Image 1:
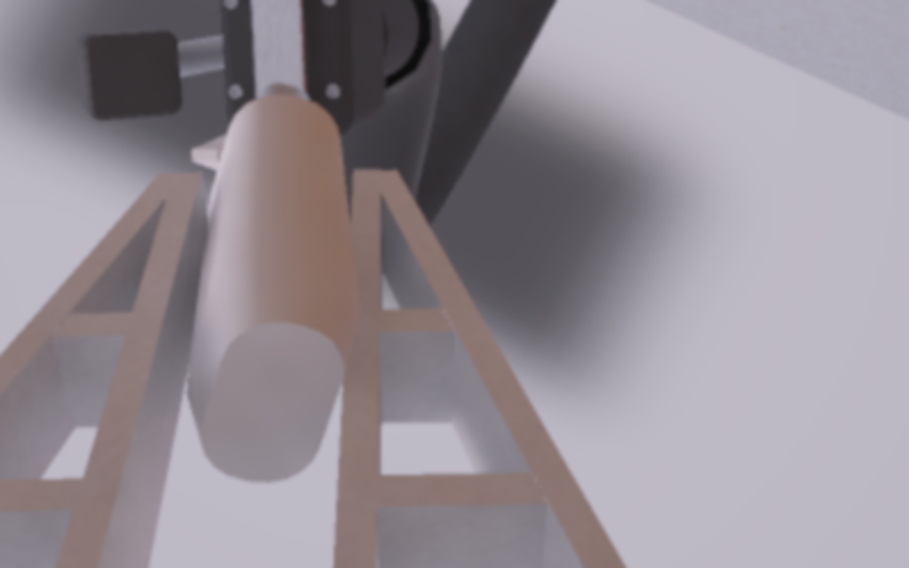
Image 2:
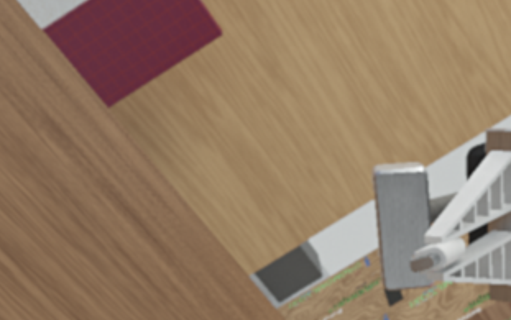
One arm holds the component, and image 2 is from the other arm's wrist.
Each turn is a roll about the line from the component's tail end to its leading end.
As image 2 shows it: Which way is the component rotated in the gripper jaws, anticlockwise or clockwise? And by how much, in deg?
18° anticlockwise
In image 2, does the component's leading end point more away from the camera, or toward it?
Toward
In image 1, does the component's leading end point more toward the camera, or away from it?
Away
